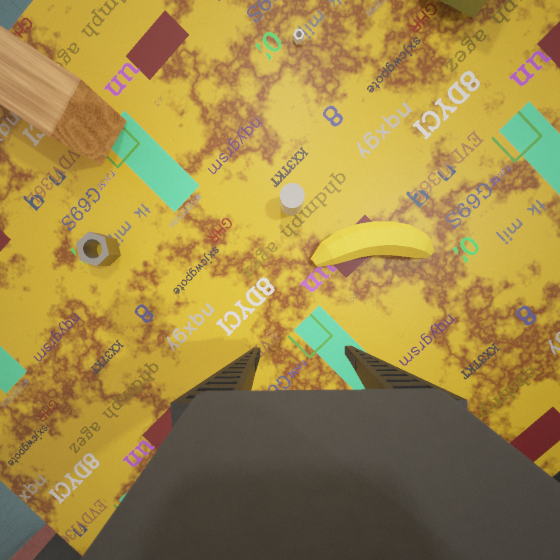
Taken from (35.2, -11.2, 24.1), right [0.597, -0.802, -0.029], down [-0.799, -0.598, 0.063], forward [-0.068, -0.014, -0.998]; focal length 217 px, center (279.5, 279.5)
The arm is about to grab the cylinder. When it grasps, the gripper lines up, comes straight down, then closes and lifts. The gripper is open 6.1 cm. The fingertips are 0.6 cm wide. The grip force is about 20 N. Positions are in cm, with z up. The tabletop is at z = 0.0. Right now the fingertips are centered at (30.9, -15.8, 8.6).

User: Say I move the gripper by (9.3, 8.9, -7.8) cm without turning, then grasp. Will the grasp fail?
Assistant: No.

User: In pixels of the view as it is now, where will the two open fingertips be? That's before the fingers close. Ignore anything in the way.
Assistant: (254, 204) and (312, 201)

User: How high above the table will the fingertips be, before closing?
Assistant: 0.9 cm

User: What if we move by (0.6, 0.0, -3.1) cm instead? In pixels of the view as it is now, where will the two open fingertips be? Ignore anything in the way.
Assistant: (268, 332) and (339, 330)

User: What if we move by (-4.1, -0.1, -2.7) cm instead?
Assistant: (237, 376) and (308, 375)
